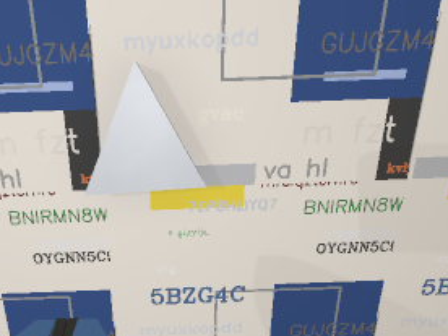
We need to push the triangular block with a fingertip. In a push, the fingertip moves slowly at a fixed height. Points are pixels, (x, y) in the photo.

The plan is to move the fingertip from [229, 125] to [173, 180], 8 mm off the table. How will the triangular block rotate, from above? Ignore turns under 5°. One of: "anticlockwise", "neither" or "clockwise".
clockwise
